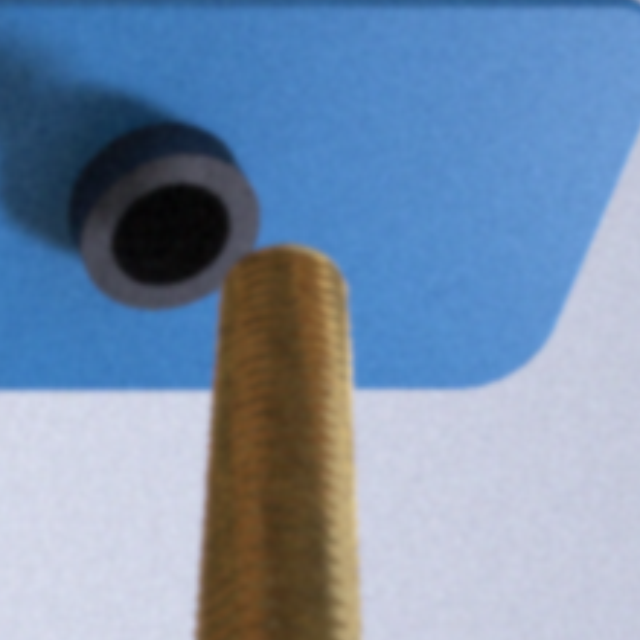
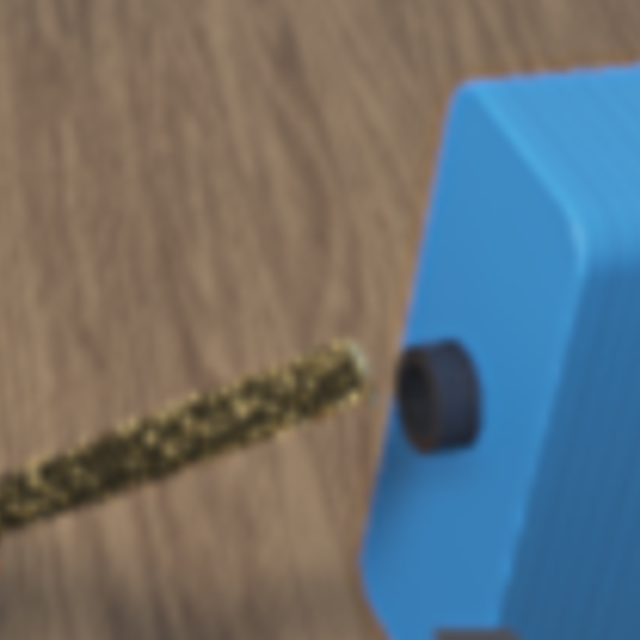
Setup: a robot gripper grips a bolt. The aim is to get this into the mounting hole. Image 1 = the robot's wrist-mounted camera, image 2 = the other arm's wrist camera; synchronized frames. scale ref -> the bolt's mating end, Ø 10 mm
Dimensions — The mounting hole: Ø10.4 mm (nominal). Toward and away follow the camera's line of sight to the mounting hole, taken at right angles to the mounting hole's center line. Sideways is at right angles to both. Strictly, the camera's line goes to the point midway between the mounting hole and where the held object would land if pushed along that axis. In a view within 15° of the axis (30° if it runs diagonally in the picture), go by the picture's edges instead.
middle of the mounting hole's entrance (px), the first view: [170, 236]
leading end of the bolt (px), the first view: [282, 292]
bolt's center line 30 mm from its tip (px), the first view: [279, 521]
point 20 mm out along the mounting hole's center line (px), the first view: [233, 365]
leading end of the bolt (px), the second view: [358, 368]
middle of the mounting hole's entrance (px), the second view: [417, 400]
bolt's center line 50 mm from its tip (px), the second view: [10, 504]
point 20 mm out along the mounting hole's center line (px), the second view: [281, 419]
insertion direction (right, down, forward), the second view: [0.94, -0.13, 0.31]
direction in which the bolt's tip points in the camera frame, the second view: [0.93, -0.36, 0.12]
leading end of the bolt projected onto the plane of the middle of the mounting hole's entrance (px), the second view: [424, 359]
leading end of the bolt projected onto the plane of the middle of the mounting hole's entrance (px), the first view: [249, 233]
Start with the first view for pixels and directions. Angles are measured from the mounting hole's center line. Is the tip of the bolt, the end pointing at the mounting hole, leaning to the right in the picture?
Yes
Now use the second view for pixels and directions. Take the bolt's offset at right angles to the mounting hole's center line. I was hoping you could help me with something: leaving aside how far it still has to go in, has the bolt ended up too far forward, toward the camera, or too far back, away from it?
forward
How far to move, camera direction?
4 mm away from the camera.
